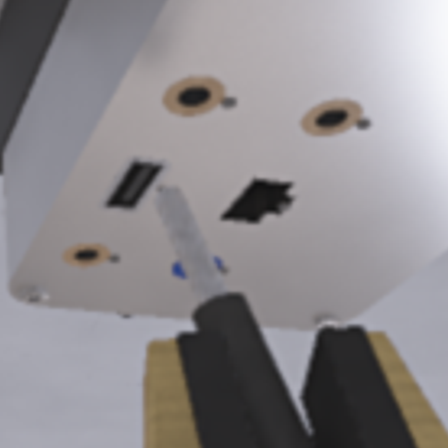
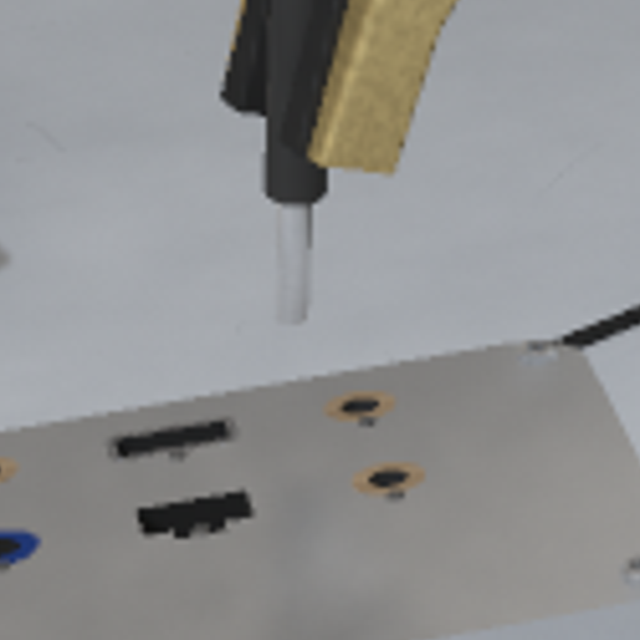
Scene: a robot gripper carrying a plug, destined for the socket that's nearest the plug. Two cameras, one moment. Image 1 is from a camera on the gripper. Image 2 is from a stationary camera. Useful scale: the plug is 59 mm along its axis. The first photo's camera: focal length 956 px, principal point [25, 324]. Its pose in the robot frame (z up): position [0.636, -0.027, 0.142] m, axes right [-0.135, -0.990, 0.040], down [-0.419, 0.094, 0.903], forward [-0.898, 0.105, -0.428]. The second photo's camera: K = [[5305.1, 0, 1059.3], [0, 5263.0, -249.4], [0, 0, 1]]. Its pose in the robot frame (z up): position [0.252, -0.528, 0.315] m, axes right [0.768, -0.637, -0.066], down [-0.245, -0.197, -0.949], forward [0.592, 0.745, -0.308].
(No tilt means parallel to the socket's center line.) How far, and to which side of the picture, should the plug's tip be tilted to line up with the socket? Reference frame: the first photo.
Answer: 14.7° to the right

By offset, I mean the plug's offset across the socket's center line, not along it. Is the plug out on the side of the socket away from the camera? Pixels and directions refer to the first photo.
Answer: Yes

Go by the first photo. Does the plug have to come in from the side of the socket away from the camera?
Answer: Yes
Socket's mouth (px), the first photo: [194, 96]
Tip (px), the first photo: [166, 193]
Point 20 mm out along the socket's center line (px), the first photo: [212, 227]
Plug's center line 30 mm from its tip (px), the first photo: [256, 393]
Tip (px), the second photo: [290, 318]
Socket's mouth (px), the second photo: [359, 406]
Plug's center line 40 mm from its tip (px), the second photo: [302, 25]
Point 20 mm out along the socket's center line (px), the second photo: [341, 246]
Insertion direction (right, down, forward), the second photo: [0.07, 0.95, 0.31]
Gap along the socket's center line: 11.2 mm
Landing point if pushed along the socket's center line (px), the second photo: [301, 407]
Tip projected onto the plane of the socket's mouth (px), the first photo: [157, 123]

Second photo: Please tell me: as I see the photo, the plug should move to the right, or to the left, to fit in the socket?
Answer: To the right
